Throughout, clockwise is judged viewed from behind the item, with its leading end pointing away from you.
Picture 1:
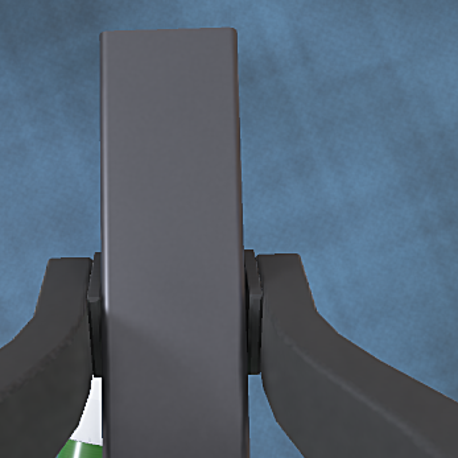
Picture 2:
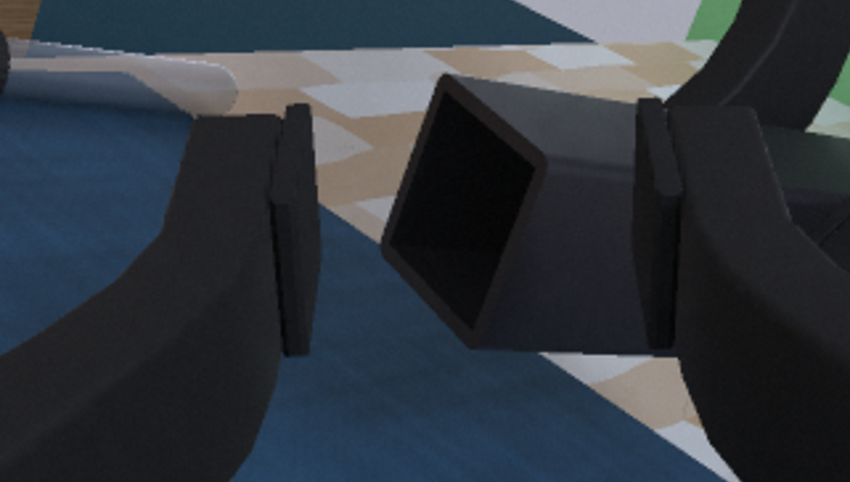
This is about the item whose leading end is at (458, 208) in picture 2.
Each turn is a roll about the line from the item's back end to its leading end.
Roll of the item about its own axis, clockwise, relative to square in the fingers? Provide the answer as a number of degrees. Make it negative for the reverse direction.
-2

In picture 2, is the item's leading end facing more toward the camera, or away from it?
Toward
